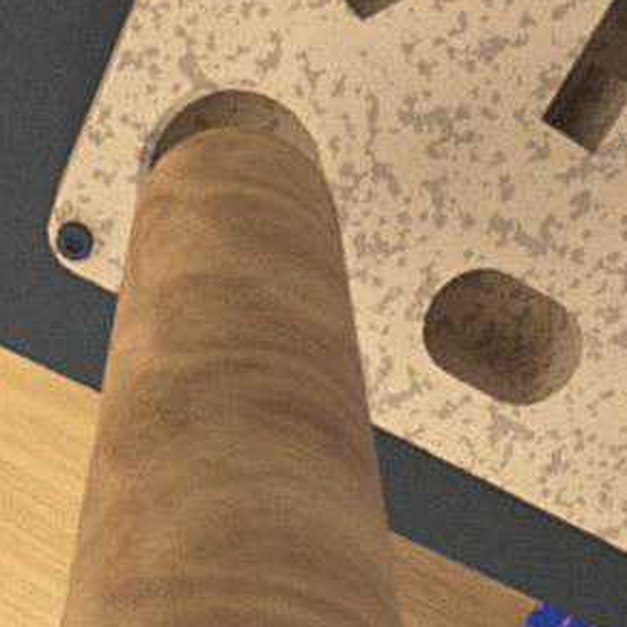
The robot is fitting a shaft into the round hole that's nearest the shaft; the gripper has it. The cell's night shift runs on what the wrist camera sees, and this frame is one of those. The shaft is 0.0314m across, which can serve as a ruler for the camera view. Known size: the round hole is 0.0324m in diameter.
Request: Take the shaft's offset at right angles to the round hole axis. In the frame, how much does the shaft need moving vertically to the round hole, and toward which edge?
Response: 3.3 mm, toward the bottom edge
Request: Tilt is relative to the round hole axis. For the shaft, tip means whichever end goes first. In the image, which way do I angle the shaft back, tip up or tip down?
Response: Tip down
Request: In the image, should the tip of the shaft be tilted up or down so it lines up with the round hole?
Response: down
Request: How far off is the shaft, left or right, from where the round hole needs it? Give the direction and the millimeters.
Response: 2.1 mm left
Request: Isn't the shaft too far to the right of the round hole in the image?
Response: No
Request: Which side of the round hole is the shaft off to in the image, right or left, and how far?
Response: Left, 2.1 mm
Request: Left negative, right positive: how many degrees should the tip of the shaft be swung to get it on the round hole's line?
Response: -3°
